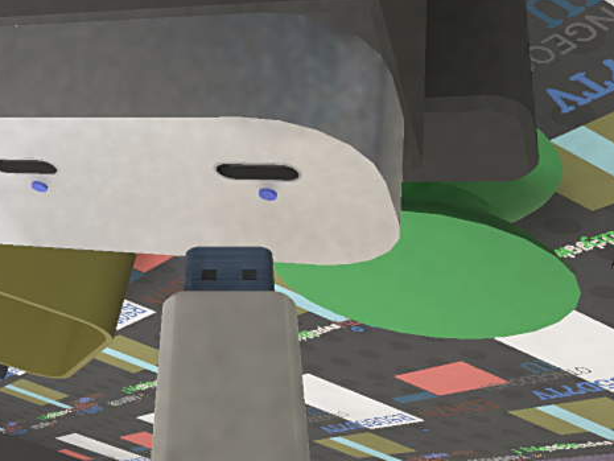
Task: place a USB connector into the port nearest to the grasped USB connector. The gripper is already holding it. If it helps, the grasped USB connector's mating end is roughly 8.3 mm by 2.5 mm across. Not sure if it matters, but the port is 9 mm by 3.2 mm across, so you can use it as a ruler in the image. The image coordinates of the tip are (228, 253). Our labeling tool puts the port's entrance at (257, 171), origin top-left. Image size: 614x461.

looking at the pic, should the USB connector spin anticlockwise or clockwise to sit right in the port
anticlockwise
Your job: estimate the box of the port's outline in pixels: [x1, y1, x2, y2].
[216, 163, 299, 180]
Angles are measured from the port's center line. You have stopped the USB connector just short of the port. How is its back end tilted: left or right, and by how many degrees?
Right, 9.6°
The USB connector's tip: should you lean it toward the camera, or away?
toward
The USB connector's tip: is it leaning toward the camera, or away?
away
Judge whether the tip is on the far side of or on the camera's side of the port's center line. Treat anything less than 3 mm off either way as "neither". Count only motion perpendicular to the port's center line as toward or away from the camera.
neither
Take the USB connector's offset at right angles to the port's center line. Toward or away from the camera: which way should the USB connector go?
Away from the camera
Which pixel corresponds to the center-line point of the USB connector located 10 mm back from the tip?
(229, 352)
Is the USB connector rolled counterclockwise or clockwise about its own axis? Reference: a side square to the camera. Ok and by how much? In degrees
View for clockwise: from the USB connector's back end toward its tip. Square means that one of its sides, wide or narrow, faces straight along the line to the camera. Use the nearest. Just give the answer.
0.4° clockwise
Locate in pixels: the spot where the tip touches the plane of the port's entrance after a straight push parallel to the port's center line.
(246, 164)
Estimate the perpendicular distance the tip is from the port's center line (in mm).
1.6
